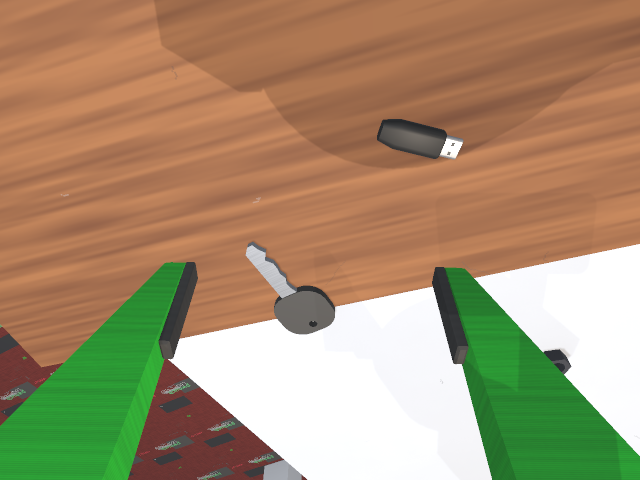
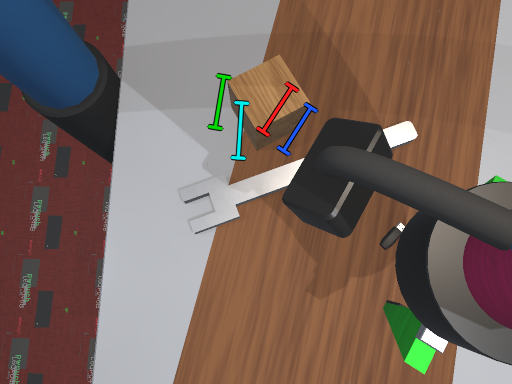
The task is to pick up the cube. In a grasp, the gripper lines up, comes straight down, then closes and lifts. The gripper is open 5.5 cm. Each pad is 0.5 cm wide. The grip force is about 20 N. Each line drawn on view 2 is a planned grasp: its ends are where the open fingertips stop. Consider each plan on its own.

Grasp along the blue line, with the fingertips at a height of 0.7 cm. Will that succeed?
No.

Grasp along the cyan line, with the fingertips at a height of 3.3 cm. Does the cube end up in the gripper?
No.
